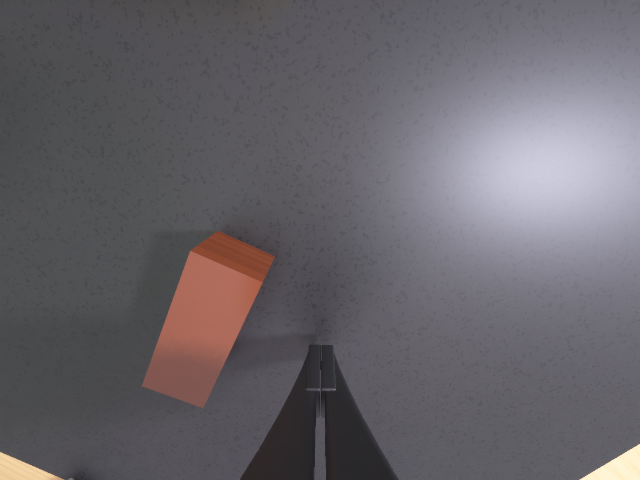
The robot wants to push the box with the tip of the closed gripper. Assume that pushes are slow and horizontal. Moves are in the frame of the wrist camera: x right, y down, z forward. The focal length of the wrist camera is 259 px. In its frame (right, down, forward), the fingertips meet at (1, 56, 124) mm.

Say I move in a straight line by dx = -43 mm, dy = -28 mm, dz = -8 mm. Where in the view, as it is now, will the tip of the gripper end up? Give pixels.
(224, 303)

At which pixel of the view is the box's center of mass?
(210, 319)

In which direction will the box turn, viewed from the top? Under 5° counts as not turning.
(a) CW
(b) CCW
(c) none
b

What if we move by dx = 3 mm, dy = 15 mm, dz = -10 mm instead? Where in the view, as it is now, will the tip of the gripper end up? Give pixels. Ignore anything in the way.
(327, 401)

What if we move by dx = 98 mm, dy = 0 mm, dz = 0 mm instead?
(526, 357)

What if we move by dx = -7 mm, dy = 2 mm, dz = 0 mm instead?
(306, 360)

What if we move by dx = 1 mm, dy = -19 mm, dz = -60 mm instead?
(324, 389)

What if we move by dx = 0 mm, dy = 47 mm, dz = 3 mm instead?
(321, 450)

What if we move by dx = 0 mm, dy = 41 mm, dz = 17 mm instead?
(320, 418)
